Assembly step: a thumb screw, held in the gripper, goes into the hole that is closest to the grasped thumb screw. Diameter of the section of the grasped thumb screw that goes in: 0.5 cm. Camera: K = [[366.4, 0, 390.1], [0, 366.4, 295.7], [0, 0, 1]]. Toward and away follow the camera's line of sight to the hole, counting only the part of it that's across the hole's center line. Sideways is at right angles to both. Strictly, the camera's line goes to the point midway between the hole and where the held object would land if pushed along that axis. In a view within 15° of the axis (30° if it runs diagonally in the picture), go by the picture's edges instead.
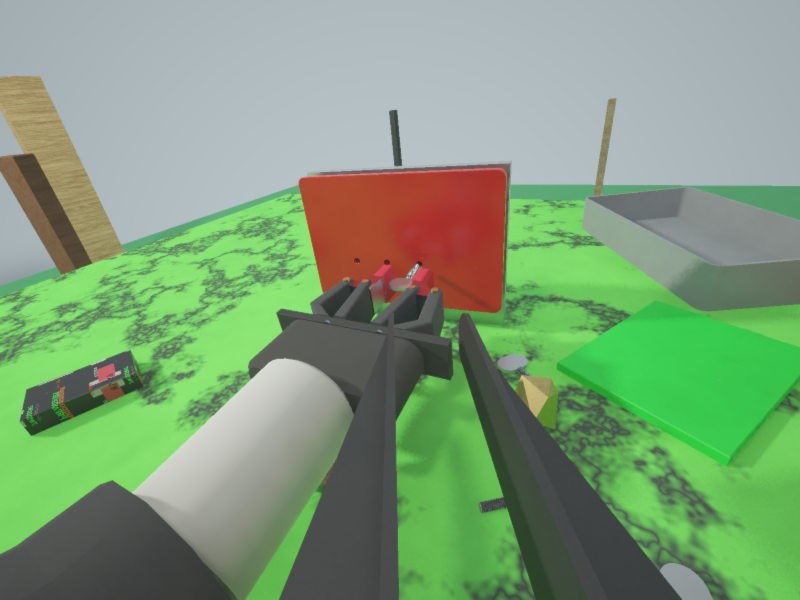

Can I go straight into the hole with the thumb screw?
Yes. It's lined up and straight, so push it straight in.
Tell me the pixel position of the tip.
[416, 267]
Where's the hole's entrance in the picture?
[419, 264]
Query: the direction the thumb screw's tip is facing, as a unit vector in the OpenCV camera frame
[0.37, -0.47, 0.80]
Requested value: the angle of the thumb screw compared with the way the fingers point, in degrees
5 deg
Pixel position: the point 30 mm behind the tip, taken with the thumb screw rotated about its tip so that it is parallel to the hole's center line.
[403, 284]
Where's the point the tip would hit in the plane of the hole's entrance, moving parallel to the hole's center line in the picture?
[419, 264]
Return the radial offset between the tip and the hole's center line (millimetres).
0.0 mm
